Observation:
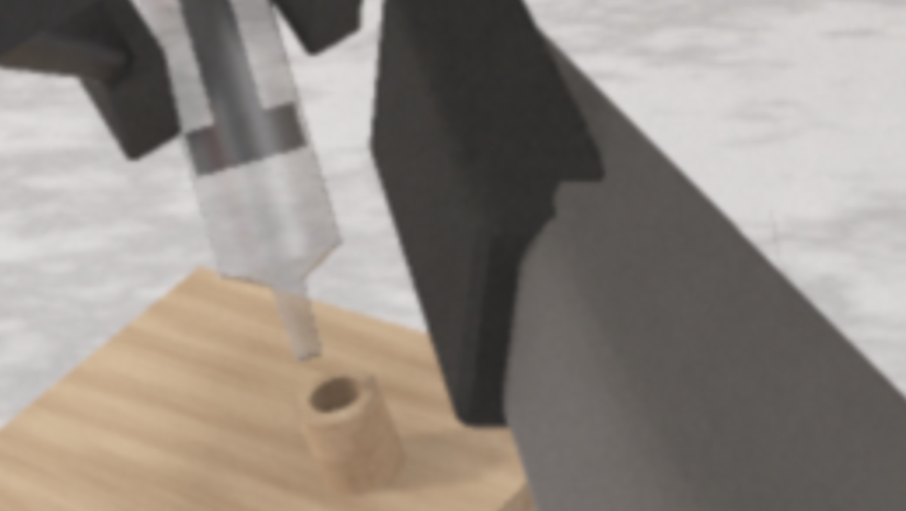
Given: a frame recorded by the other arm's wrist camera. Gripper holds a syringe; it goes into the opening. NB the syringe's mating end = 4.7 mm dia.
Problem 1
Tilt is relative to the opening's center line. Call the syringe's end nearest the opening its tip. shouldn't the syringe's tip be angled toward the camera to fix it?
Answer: no
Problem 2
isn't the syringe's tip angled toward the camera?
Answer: yes
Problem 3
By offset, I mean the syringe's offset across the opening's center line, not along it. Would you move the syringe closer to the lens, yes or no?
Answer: Yes
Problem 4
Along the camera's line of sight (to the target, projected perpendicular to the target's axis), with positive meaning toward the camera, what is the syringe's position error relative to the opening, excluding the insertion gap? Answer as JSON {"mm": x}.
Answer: {"mm": -1.5}
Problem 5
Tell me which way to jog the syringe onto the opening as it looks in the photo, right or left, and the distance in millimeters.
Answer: Right, 1.3 millimeters
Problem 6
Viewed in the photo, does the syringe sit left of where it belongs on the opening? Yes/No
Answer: Yes
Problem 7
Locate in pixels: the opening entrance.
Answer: (335, 394)
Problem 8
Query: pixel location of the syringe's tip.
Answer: (309, 356)
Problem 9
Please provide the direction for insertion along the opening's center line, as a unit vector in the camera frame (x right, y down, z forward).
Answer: [0.38, 0.84, 0.38]
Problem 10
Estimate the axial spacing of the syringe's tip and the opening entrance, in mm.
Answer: 5.7 mm
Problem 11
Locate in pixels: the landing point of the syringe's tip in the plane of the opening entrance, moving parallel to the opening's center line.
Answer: (323, 391)
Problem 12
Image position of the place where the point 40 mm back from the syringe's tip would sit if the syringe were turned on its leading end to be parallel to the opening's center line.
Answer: (205, 96)
